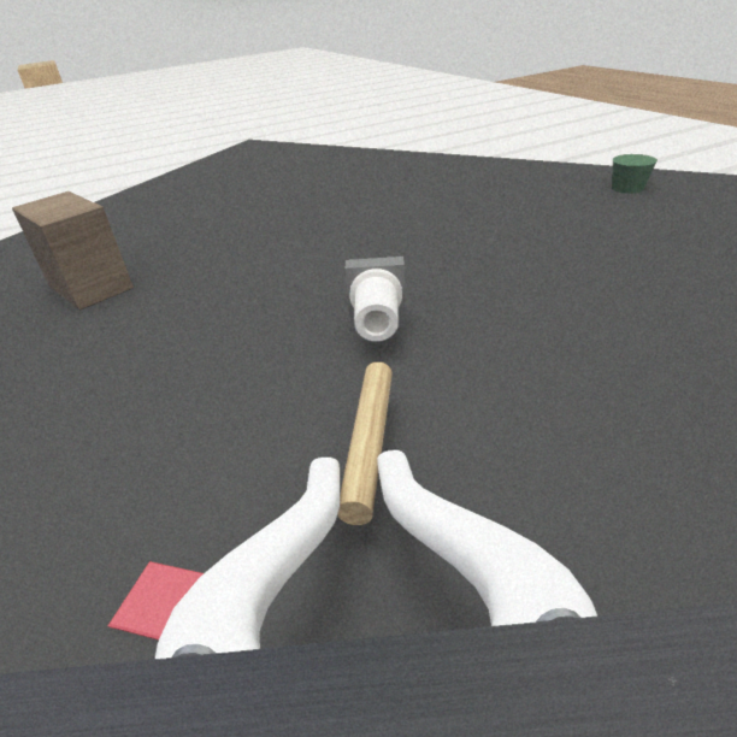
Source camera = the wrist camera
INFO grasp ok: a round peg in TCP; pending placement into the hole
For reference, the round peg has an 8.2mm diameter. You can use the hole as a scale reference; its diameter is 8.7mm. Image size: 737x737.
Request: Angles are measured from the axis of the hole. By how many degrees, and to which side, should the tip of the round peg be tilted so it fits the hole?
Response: 6.3° to the left

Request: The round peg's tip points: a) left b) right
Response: b

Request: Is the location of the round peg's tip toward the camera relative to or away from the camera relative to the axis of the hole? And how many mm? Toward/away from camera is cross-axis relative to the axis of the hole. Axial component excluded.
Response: Away, 3.6 mm

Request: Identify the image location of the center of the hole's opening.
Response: (376, 323)

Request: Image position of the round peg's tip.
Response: (378, 373)

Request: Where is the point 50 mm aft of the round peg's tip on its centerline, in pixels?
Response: (357, 494)

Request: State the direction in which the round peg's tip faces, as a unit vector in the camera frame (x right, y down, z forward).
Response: [0.14, -0.63, 0.76]

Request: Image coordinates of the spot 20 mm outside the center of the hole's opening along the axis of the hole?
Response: (376, 356)

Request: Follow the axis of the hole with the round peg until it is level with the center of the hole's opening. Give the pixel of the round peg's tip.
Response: (377, 332)

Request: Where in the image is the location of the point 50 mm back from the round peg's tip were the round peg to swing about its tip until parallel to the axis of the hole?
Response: (381, 497)
